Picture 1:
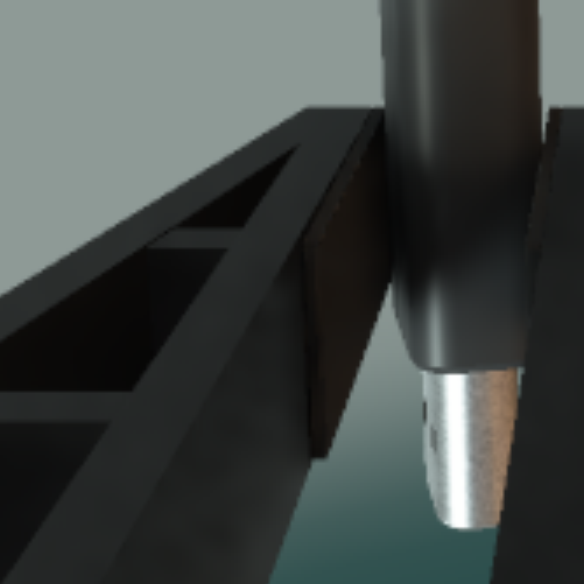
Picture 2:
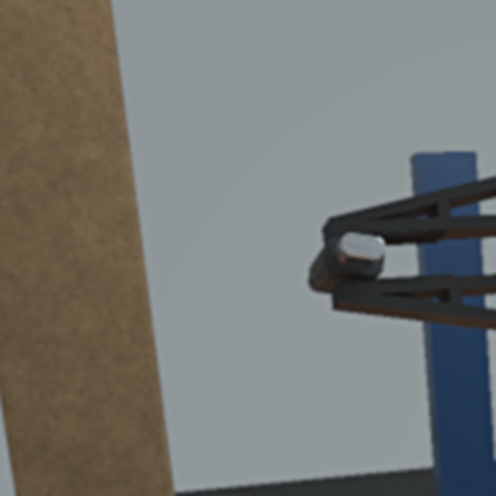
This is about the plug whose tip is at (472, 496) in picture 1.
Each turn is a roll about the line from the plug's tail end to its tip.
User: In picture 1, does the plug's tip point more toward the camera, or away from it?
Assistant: away

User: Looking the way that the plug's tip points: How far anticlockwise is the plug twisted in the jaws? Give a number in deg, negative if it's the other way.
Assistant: 13

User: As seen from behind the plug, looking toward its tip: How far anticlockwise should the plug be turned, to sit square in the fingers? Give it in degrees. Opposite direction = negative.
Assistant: -13

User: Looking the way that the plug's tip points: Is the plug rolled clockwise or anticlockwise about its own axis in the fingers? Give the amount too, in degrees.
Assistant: 13° anticlockwise
